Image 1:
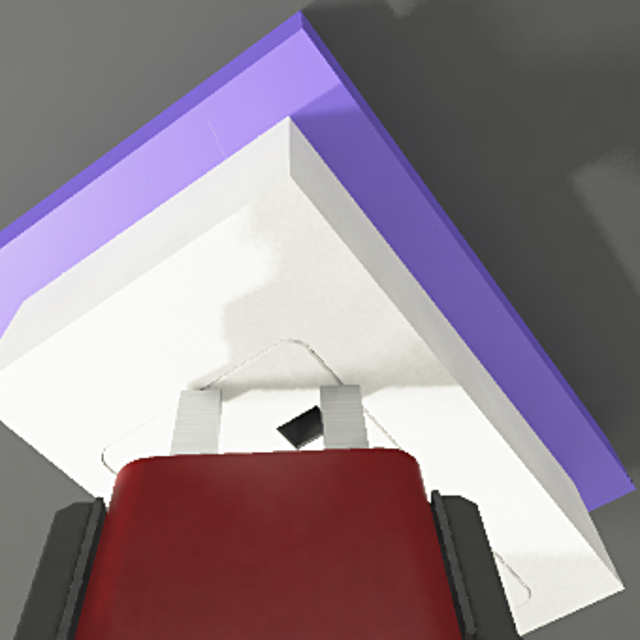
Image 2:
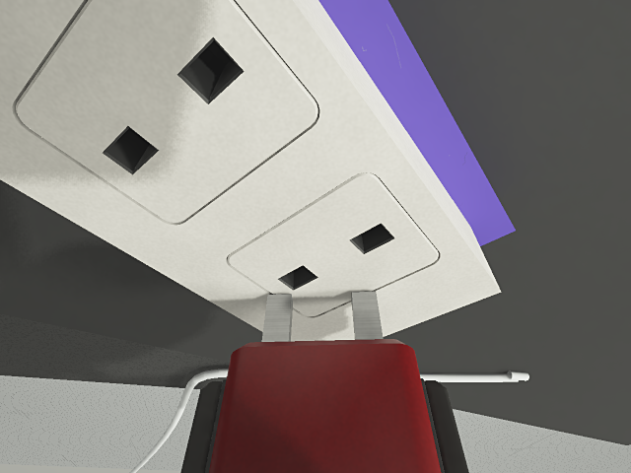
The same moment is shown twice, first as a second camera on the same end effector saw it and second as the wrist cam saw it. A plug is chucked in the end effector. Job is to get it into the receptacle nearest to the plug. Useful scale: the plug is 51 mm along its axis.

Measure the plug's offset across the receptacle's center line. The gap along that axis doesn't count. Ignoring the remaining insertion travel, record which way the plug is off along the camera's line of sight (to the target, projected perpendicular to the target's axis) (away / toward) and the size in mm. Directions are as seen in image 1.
Toward, 14 mm

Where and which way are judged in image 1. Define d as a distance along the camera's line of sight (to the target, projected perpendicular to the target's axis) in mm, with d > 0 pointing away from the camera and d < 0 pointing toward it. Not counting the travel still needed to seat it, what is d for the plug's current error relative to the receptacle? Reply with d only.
-14

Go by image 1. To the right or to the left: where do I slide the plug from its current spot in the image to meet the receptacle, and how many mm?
To the left, 2 mm

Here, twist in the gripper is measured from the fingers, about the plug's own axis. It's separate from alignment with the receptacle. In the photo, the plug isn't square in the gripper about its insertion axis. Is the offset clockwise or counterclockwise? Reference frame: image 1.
Counterclockwise

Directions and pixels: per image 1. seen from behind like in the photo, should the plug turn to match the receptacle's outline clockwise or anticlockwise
anticlockwise
